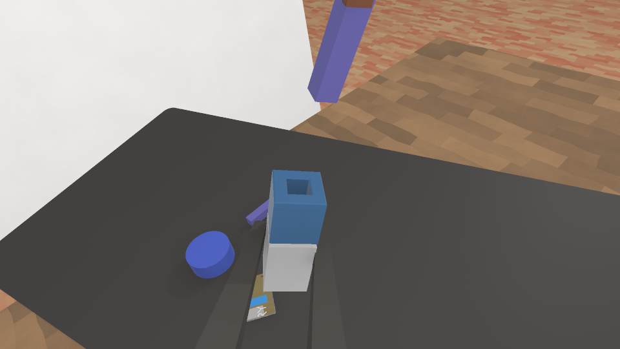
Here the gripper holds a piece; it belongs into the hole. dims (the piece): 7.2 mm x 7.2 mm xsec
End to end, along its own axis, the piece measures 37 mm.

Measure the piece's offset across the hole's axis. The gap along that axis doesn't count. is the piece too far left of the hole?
no
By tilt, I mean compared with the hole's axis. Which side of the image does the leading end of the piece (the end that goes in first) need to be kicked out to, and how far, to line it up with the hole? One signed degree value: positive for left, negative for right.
-8°
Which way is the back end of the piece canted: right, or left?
It's canted right.
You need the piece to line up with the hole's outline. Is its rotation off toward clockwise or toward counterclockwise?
It's off toward counterclockwise.
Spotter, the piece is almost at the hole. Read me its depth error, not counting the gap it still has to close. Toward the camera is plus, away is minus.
-9.6 mm
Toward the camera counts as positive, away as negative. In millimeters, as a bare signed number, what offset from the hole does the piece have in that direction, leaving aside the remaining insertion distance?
-9.6
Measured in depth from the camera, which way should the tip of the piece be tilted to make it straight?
Toward the camera
